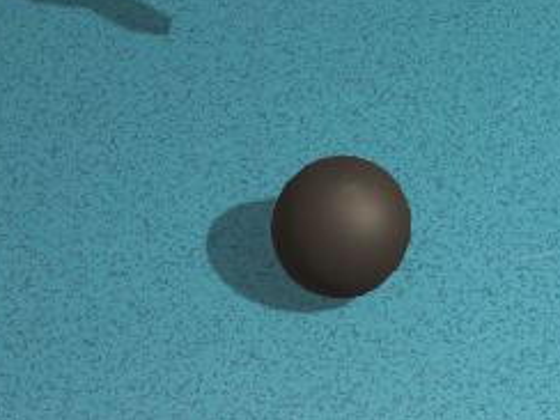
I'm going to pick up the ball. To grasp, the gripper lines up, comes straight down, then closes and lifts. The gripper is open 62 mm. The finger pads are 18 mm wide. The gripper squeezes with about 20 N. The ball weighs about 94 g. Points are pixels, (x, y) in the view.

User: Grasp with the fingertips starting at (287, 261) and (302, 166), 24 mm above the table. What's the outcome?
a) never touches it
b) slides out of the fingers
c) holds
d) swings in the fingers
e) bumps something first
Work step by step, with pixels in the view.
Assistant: Way in: a finger hits the ball at (310, 217).
Answer: e
